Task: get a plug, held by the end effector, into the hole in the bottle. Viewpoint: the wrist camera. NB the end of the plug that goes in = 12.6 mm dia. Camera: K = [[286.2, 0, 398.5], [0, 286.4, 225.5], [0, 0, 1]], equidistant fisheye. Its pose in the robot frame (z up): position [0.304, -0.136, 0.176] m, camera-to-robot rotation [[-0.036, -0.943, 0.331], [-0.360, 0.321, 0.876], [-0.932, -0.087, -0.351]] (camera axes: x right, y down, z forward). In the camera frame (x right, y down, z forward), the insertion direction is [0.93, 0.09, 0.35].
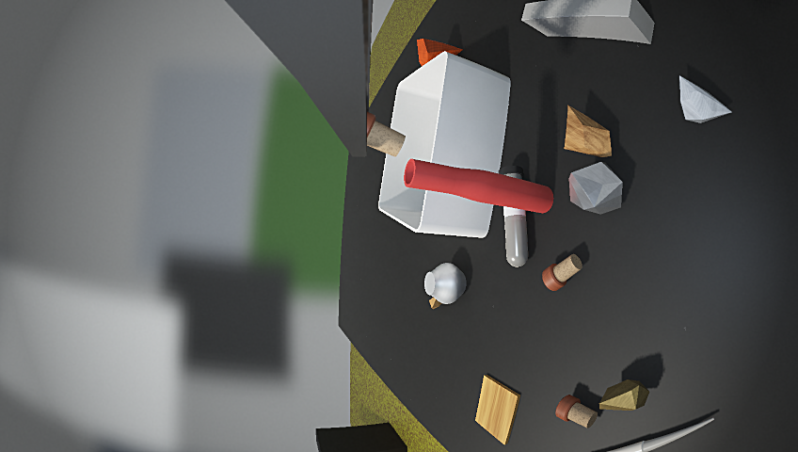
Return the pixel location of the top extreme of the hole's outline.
x=411, y=161
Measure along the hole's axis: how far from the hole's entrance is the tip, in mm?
15 mm
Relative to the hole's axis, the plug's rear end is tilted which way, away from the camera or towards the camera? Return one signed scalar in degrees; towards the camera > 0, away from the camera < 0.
-8
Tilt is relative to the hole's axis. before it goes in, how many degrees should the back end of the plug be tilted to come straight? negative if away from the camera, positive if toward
+8°
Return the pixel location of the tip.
x=400, y=146
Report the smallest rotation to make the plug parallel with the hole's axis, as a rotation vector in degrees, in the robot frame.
[-2, -17, 0]
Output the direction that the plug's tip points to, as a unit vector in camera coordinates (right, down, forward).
[0.89, 0.36, 0.27]
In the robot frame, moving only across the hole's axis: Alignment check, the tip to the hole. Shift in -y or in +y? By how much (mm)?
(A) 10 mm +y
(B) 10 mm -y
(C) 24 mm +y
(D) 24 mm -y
C
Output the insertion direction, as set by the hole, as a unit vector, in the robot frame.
[0.00, 0.00, -1.00]
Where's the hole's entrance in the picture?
x=409, y=172
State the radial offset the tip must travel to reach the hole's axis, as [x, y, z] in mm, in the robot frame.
[0.8, 24.5, 0.0]
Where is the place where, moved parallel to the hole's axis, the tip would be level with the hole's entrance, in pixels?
x=427, y=151
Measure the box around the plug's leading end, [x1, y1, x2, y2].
[394, 135, 405, 156]
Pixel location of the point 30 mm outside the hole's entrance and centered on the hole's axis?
x=359, y=165
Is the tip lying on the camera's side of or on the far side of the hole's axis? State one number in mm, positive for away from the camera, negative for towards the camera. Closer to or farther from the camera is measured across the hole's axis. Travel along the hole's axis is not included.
-21
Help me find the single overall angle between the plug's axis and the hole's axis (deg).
17
